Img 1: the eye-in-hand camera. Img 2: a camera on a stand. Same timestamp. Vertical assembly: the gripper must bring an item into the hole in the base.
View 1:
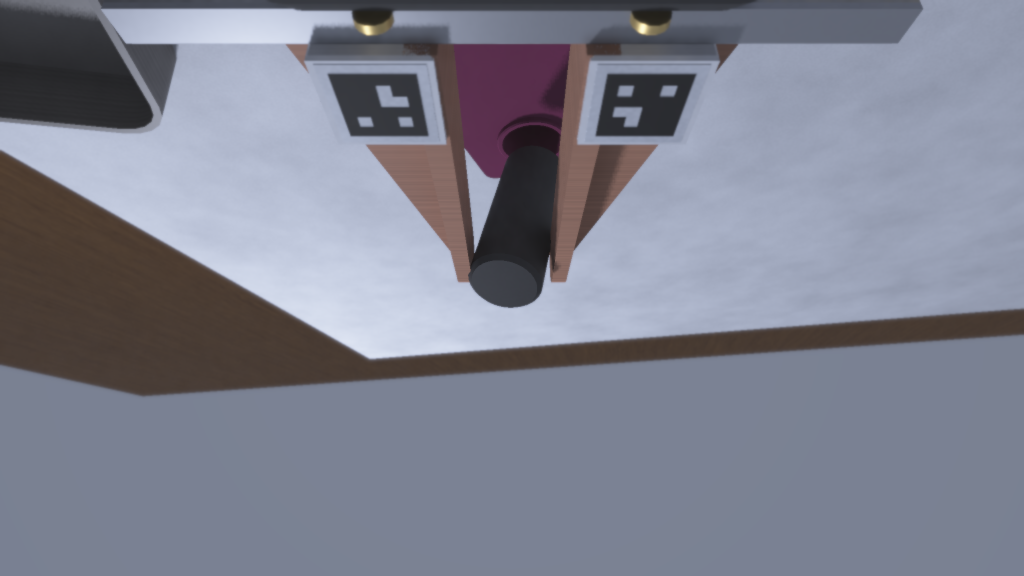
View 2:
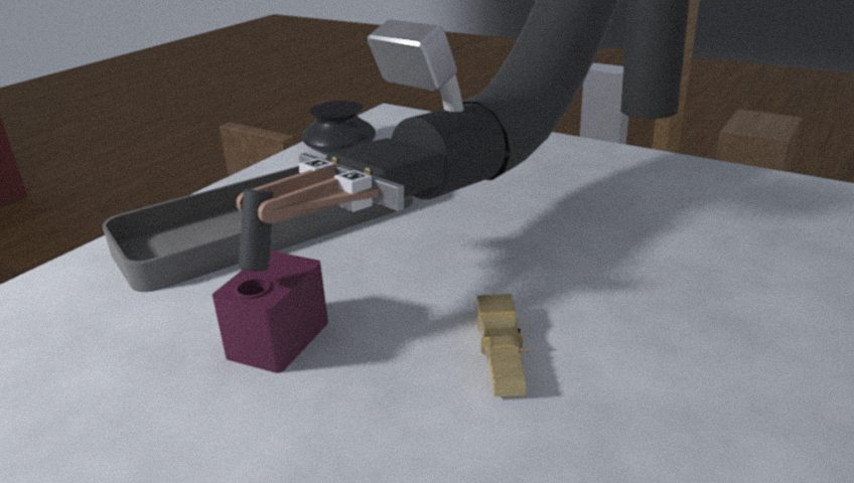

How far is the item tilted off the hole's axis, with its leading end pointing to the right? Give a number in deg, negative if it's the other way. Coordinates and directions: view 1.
10
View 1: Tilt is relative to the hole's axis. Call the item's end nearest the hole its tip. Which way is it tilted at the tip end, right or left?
right
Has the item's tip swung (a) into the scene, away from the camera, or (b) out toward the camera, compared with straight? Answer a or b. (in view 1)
a
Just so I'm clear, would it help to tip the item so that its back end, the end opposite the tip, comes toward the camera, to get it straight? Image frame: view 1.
No
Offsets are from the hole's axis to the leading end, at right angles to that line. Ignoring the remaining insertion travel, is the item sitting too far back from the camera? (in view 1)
No.
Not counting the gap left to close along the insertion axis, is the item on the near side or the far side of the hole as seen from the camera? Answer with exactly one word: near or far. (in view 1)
near
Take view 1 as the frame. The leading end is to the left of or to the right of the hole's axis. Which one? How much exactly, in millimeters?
right, 0.4 mm
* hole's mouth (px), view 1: [532, 144]
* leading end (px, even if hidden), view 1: [535, 170]
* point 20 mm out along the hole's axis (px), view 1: [535, 200]
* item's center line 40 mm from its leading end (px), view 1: [510, 261]
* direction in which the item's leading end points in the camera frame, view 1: [0.18, -0.71, 0.68]
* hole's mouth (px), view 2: [252, 286]
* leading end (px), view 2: [253, 269]
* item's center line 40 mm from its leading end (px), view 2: [257, 204]
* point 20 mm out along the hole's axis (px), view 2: [247, 258]
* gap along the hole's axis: 11.4 mm
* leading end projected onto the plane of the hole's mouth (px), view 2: [256, 285]
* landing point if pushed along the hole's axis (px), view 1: [533, 138]
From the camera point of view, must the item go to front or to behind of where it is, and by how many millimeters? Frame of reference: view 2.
To front, 1.2 mm
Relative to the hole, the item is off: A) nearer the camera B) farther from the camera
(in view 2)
B
